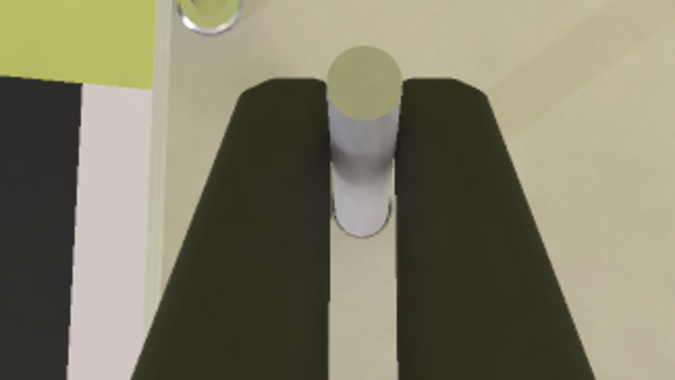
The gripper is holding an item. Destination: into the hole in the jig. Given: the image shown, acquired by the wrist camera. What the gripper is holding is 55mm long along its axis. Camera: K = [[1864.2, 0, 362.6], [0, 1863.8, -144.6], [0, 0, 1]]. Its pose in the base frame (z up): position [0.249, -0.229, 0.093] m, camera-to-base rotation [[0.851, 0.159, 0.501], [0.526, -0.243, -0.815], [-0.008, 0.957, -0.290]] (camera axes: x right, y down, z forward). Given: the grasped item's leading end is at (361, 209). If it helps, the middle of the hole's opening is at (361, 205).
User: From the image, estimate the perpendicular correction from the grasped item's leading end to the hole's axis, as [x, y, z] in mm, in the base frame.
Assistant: [0.0, 0.0, -0.6]
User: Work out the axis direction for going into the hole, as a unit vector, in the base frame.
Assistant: [0.53, -0.85, 0.00]
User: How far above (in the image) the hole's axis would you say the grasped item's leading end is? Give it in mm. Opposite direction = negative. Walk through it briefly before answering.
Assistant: Tip at (361, 209), hole at (361, 205)
Gap along the axis ≈ 2.0 mm
Pushed straight in, it lands at (361, 211)
Its miss has a component of 6.5 px down in the image
Scale that way ≈ 10.81 px/mm
Offset = 6.5 / 10.81 = 0.6 mm
Answer: -0.6
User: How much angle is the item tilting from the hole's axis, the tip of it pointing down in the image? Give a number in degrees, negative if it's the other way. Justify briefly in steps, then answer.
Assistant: Tip at (361, 209)
50 mm back along its center line: (364, 99)
If it were straight, that would be at (361, 128)
The difference has a component of 28.8 px up in the image
At about 14.87 px/mm, that's 28.8 / 14.87 = 1.9 mm
Its rear end leans asin(1.9 / 50) = 2° that way, so its tip points down in the image
Answer: +2
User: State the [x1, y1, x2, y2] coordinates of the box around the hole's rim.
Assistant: [332, 175, 391, 235]
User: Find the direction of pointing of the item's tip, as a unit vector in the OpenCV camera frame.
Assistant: [0.00, 0.33, 0.94]
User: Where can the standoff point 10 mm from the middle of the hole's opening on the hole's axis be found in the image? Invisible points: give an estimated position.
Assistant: (361, 192)
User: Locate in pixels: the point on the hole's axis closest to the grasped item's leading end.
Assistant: (361, 203)
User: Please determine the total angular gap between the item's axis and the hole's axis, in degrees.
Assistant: 2°
